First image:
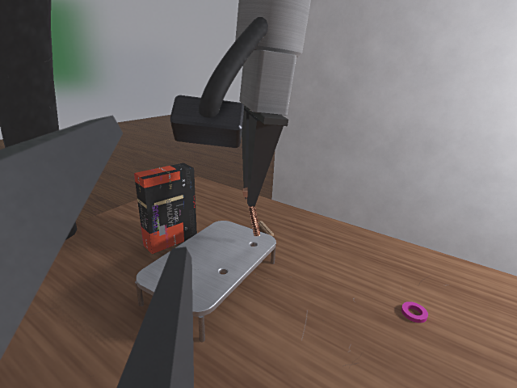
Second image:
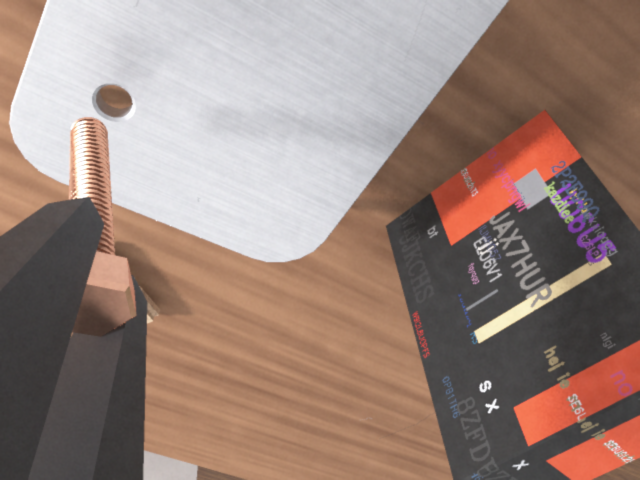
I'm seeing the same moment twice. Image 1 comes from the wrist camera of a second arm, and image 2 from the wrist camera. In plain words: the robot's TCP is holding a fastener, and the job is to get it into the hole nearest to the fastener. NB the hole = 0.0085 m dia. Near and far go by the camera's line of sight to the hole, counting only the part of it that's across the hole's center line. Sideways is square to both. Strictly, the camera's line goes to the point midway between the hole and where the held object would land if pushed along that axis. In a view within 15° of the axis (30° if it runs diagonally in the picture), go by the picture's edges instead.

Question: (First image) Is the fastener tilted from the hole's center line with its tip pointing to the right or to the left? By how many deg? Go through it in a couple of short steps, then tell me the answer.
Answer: Tip at (257, 234)
30 mm back along its center line: (252, 210)
If it were straight, that would be at (258, 210)
The difference has a component of 5.6 px to the left
At about 0.93 px/mm, that's 5.6 / 0.93 = 6.0 mm
Its tail end leans asin(6.0 / 30) = 12° that way, so its tip points to the right
=> 12° right

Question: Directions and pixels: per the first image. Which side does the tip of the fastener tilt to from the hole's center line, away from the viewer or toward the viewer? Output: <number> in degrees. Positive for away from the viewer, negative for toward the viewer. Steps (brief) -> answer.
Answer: If it were straight, the fastener would be seen about 59° from end-on
It's seen about 62° from end-on
Its tail end leans 62 - 59 = 3° away from the viewer, so its tip points toward the viewer
=> -3

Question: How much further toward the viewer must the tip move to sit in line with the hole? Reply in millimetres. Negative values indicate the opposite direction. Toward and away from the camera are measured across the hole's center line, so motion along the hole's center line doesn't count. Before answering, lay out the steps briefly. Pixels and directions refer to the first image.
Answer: The first image: tip at (257, 234), hole at (253, 244)
The second image: tip at (89, 131), hole at (113, 103)
Let g be the gap along the axis, d the offset away from the first image's camera, and s the offset to the right in the first image
s ≈ 3.6 mm
In the first image it looks 10.4 mm out along the axis: 0.84 g + 0.55 d = 10.4
In the second image it looks -2.6 mm across the axis (right is positive): 0.46 d - 0.89 s = -2.6
Solving: g = 11.5 mm, d = 1.3 mm
=> 1.3
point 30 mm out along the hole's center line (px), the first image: (254, 220)
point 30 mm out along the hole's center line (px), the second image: (87, 171)
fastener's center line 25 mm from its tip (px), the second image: (90, 197)
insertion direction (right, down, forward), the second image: [-0.08, -0.63, 0.77]
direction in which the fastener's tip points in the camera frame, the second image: [-0.28, -0.64, 0.71]
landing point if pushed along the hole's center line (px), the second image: (99, 107)
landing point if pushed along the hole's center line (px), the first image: (256, 243)

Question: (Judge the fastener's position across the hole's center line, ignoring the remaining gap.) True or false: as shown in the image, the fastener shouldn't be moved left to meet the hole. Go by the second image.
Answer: True

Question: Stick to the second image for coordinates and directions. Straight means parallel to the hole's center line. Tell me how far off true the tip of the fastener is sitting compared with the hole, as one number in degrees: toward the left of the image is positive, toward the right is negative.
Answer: 11°

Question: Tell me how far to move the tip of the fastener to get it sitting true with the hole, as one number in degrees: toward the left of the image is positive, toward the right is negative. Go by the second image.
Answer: -11°
